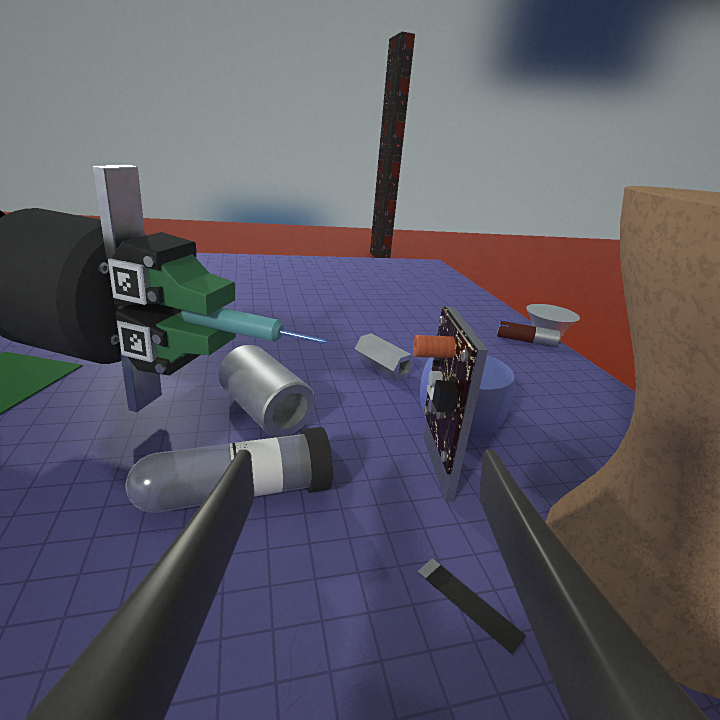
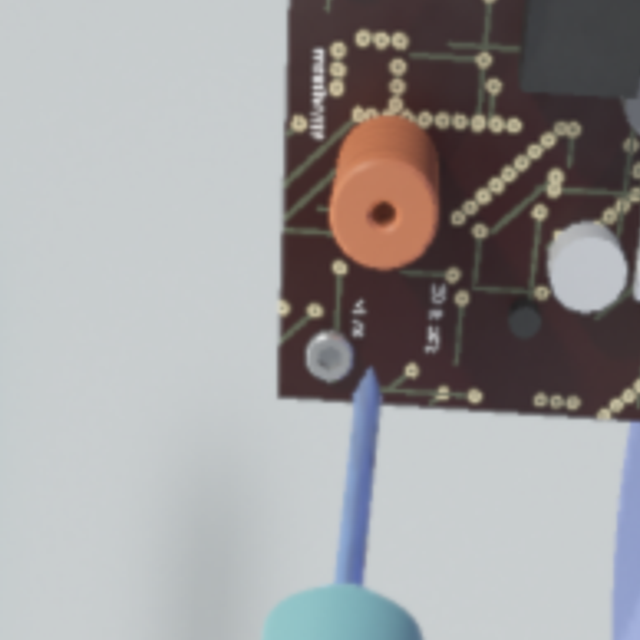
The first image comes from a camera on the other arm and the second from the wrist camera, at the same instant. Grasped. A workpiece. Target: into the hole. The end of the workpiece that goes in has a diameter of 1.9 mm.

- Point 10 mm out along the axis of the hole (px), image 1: (392, 345)
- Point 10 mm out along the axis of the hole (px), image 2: (381, 250)
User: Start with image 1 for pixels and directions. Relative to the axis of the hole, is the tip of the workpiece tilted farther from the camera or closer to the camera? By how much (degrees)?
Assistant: 19.1 degrees closer
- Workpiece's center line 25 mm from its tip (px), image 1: (275, 330)
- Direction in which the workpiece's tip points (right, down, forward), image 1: [0.96, 0.21, -0.20]
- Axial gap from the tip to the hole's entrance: 38 mm
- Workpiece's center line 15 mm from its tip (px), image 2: (354, 528)
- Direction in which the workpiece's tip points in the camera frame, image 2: [0.08, -0.82, 0.57]
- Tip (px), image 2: (371, 369)
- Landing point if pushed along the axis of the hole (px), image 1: (415, 346)
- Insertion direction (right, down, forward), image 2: [0.04, -0.55, 0.83]
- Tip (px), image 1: (328, 342)
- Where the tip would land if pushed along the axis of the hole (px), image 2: (384, 215)
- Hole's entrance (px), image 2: (384, 215)
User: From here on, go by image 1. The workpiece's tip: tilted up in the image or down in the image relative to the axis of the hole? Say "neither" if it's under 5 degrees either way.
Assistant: Down
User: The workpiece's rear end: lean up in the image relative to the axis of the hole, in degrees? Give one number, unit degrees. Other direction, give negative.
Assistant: 9.8
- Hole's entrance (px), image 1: (415, 345)
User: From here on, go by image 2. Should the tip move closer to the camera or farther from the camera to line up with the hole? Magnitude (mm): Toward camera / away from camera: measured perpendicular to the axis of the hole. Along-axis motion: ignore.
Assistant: 0 mm
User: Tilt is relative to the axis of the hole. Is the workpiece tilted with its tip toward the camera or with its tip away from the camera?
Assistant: It's tilted 21.3° with its tip toward the camera.
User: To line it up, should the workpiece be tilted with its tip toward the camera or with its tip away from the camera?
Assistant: Tilt it 21.3° with its tip away from the camera.
